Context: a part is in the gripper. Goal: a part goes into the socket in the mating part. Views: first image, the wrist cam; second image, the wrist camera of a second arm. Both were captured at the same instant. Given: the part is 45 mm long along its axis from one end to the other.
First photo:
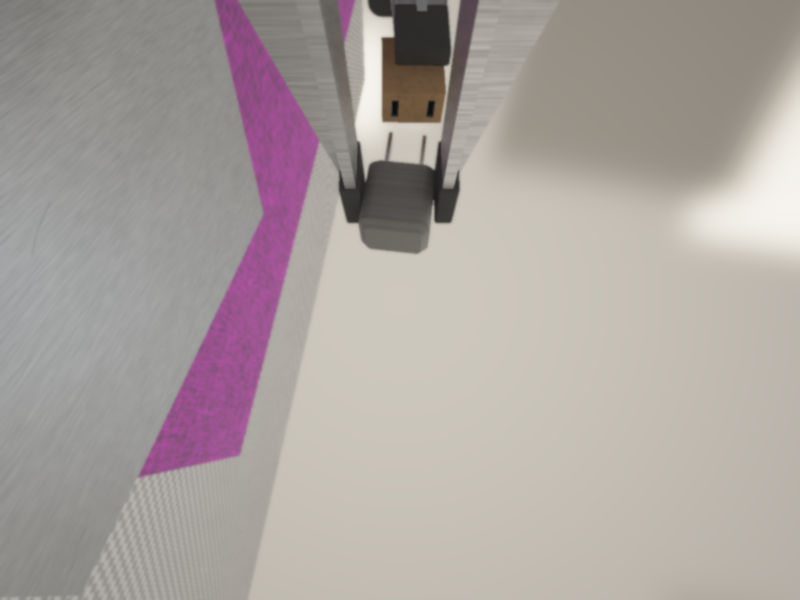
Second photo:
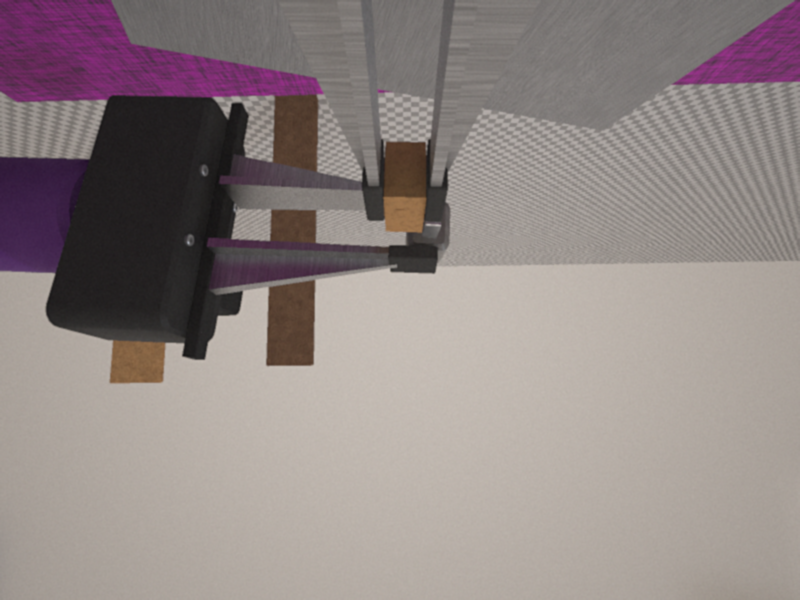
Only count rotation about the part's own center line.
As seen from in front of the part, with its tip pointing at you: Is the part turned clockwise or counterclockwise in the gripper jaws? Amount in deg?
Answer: 0°

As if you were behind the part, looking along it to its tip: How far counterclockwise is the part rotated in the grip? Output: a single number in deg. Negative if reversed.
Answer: 0

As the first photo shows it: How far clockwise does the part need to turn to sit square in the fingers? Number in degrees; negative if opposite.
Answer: 0

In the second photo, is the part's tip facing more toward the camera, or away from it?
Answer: Toward

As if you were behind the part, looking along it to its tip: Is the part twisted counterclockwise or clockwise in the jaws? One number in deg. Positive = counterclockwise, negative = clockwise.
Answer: 0
